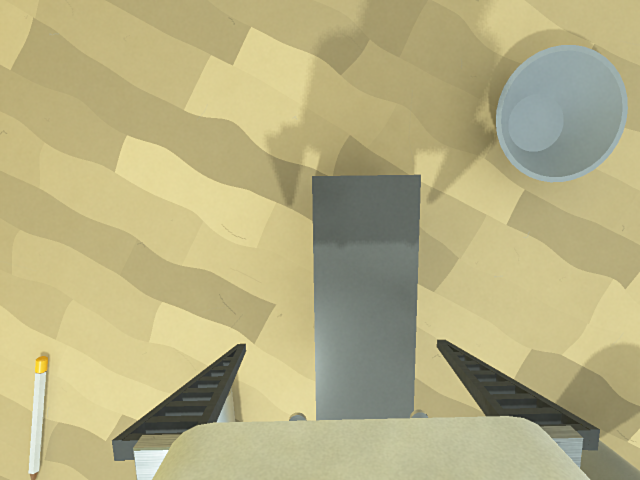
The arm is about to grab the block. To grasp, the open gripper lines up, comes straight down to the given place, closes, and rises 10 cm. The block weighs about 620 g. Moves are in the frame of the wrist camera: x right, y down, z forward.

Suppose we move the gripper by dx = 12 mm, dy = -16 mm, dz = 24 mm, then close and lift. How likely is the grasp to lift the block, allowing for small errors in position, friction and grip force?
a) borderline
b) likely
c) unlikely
b

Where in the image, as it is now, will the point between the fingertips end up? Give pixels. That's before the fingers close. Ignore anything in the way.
[360, 304]

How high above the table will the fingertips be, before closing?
81 mm
